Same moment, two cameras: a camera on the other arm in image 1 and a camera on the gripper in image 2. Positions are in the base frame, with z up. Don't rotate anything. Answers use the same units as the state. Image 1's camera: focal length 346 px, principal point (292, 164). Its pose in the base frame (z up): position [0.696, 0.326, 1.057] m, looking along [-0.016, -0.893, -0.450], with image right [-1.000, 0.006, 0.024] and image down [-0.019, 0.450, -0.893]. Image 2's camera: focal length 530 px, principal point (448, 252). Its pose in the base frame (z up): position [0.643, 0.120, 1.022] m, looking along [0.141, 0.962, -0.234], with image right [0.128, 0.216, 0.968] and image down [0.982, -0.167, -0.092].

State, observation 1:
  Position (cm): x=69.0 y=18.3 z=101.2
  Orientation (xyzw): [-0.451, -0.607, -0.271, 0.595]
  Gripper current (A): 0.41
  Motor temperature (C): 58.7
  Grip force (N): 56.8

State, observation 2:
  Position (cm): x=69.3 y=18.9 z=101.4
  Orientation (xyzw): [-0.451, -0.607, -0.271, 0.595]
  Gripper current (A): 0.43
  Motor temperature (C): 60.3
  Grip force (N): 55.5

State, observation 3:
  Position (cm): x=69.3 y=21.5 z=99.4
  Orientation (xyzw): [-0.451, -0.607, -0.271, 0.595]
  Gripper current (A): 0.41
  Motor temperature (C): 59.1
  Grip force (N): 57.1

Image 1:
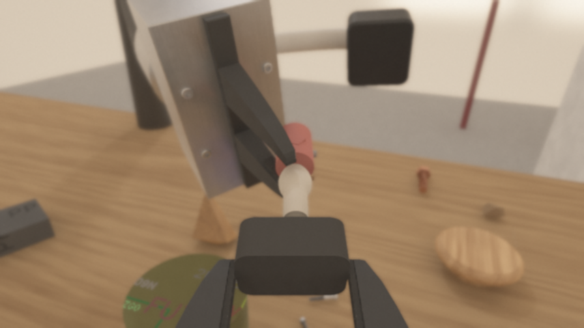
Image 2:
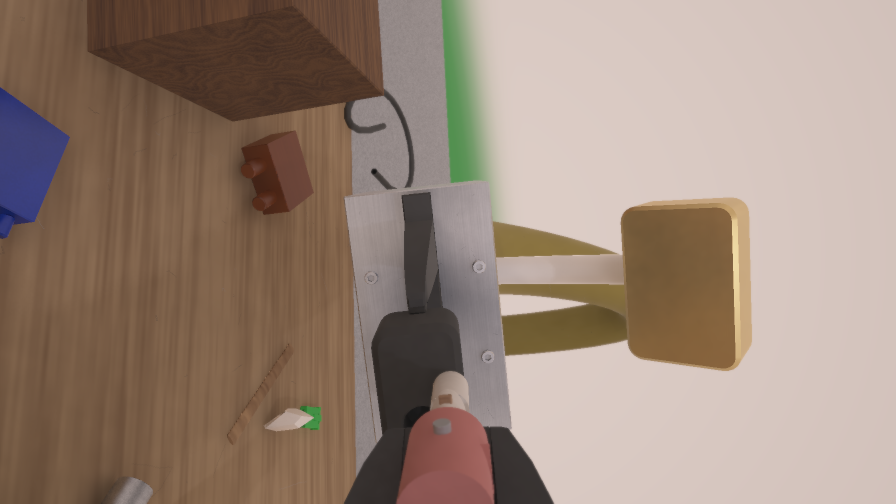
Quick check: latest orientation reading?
[-0.451, -0.607, -0.271, 0.595]
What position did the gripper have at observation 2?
x=69.3 y=18.9 z=101.4
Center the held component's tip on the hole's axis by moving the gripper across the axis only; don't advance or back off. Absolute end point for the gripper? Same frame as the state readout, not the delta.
x=70.2 y=21.3 z=98.6
